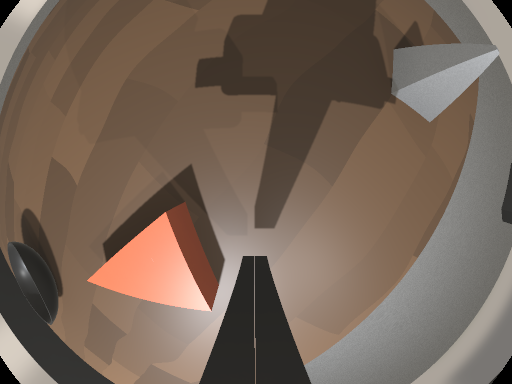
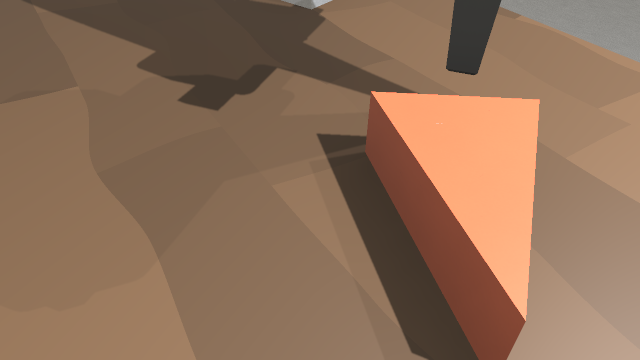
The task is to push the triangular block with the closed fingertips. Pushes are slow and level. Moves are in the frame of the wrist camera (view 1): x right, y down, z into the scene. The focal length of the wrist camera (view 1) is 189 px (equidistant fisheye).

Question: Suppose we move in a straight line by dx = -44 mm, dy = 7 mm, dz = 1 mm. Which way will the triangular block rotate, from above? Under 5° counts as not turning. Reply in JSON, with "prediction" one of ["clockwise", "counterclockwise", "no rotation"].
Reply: {"prediction": "no rotation"}

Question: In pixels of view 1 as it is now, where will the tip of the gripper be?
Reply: (181, 271)

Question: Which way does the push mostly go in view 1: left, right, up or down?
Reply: left
